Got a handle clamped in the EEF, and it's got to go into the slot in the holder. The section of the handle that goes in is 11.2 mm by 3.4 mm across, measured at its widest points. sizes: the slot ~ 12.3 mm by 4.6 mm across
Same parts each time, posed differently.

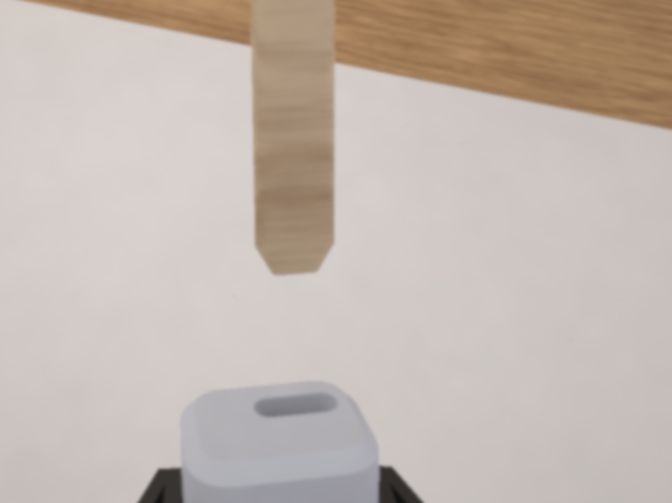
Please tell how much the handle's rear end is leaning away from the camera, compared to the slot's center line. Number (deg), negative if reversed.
0
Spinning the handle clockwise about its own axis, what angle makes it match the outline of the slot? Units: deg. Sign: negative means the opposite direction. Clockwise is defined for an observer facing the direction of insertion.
0
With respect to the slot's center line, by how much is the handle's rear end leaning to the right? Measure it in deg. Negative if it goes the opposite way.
0
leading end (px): (294, 271)

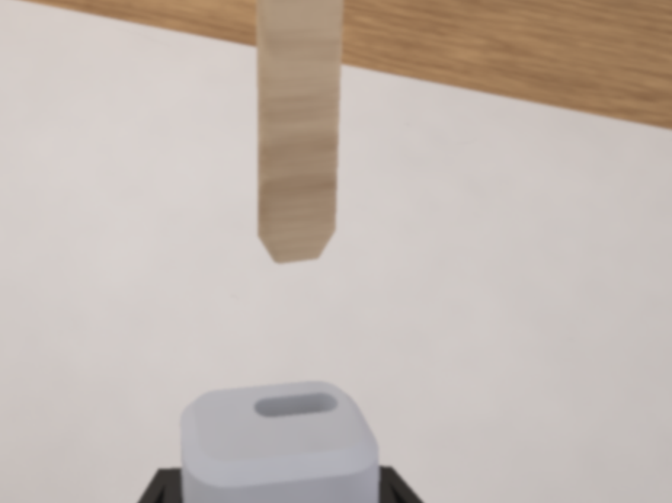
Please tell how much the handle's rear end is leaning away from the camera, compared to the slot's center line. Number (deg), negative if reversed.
-5
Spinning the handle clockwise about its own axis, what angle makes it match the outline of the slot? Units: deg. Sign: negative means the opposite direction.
5
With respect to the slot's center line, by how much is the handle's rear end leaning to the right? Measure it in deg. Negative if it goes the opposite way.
1
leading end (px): (296, 258)

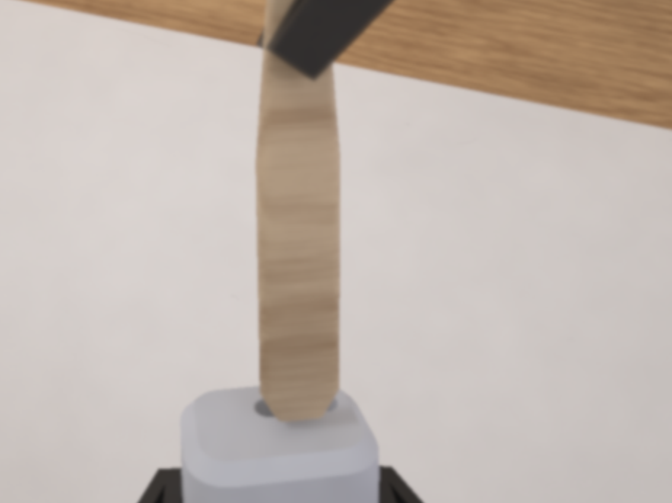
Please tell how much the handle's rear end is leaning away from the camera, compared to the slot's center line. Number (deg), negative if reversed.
0
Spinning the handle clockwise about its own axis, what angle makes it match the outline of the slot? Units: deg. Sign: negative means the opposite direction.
0
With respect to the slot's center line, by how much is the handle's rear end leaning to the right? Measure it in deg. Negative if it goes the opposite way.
0
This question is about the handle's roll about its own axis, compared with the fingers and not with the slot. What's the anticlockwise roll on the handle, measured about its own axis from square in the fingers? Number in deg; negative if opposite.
0
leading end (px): (299, 415)

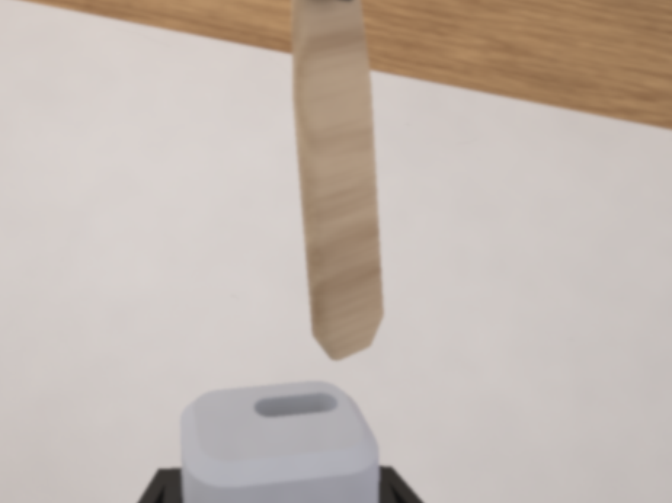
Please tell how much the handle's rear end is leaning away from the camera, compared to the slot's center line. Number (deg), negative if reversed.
-4
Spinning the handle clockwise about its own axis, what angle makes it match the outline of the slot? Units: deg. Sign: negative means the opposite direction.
20
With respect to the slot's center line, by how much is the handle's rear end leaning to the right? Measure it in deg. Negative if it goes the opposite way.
-4
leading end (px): (350, 350)

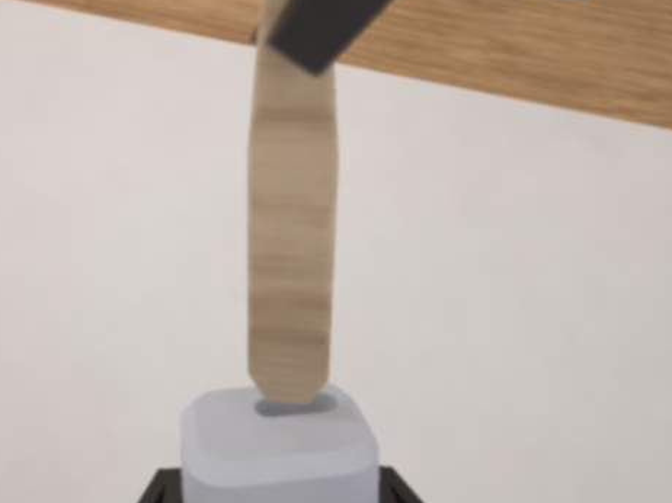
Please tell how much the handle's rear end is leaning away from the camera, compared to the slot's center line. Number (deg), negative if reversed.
-9
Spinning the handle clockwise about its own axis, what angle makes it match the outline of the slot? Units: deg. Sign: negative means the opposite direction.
-15
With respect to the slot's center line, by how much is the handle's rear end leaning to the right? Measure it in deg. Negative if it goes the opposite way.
1
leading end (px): (287, 397)
